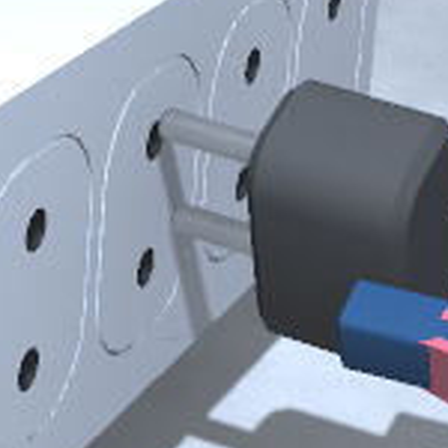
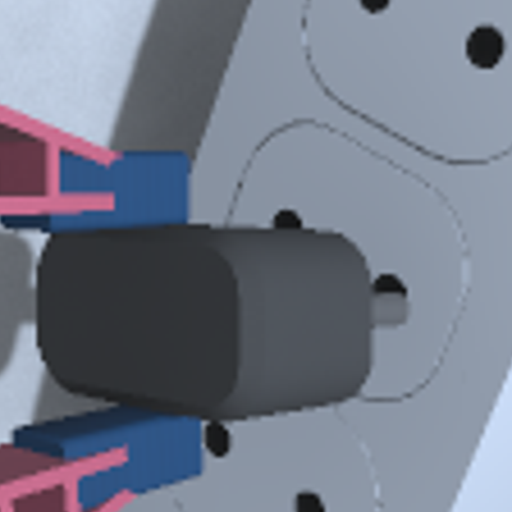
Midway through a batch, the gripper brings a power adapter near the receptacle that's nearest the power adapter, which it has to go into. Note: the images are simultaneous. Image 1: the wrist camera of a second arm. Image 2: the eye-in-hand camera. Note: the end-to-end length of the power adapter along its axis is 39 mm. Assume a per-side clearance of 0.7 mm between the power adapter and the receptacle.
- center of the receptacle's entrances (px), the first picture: x=150, y=204
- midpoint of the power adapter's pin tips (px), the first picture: x=170, y=169
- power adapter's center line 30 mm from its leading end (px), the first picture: x=368, y=231
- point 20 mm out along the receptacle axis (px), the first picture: x=285, y=236
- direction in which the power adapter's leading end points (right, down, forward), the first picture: [-0.89, -0.25, 0.39]
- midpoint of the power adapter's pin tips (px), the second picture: x=342, y=304
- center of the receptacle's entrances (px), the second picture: x=336, y=261
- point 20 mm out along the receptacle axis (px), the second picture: x=242, y=273
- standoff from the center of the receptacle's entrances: 0.6 mm
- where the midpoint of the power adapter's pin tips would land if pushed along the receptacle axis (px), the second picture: x=344, y=304
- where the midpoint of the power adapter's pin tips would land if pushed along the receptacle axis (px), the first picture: x=166, y=169
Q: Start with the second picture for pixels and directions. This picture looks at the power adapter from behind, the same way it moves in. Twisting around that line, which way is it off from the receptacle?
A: Counterclockwise.
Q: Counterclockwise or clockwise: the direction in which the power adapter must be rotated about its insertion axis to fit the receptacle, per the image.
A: clockwise
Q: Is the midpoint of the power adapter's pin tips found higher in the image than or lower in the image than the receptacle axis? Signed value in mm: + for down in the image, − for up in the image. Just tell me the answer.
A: 6.0
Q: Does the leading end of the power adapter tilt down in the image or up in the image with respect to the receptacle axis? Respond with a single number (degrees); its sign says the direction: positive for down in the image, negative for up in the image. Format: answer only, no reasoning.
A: 4
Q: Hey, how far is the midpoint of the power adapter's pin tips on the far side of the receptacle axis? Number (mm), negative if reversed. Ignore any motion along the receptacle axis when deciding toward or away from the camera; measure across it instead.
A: 0.0
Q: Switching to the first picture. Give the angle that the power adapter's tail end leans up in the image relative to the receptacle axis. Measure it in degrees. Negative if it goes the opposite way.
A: -4
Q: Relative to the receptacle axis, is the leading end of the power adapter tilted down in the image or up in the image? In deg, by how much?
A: up, 4°
